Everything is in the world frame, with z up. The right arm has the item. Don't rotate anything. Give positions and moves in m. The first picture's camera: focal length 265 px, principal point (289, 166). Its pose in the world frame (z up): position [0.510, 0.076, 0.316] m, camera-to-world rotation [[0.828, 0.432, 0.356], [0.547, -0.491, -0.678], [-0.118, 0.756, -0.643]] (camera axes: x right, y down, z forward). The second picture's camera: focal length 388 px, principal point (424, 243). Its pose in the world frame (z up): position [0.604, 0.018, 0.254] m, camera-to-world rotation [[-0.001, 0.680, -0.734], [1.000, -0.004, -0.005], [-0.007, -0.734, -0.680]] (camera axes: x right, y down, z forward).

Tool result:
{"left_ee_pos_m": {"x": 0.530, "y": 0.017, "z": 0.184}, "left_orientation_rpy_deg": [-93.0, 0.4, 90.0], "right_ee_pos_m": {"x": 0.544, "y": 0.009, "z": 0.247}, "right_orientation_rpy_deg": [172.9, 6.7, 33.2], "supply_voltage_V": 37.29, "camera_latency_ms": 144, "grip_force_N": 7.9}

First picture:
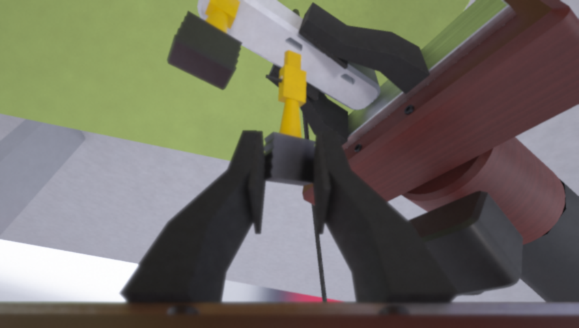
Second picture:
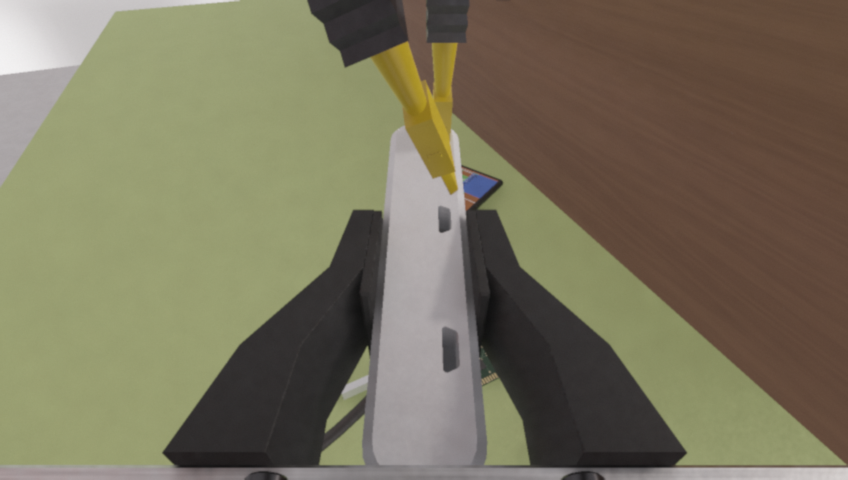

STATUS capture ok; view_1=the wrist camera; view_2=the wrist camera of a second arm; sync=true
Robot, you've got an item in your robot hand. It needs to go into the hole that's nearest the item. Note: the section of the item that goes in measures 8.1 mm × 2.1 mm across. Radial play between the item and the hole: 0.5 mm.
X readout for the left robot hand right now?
0.530 m

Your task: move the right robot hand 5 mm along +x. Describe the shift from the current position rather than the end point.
{"x": 0.005, "y": 0.000, "z": 0.000}
